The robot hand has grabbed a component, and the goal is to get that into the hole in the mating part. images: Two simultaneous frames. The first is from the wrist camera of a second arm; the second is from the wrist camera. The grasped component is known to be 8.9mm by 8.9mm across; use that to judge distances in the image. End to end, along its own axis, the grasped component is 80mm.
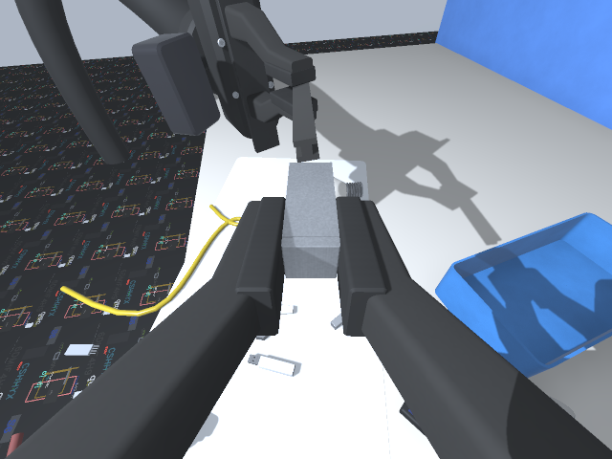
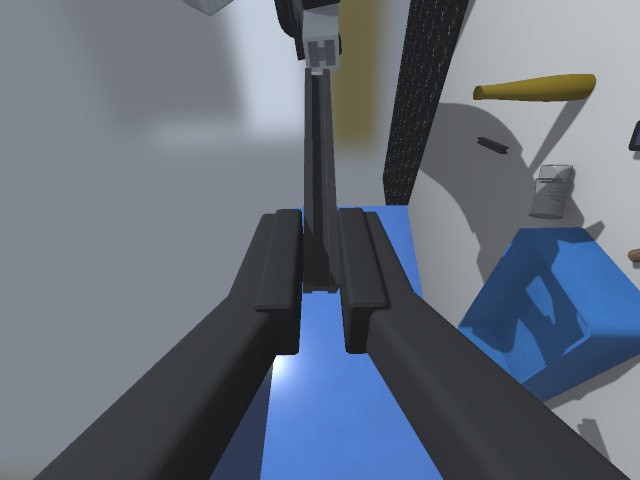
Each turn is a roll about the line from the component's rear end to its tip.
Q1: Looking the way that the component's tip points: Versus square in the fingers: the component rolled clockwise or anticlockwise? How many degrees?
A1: 4° clockwise

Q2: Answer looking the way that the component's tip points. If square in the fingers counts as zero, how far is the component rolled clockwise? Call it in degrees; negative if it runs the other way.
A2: 4

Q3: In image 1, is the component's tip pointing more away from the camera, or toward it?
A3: toward
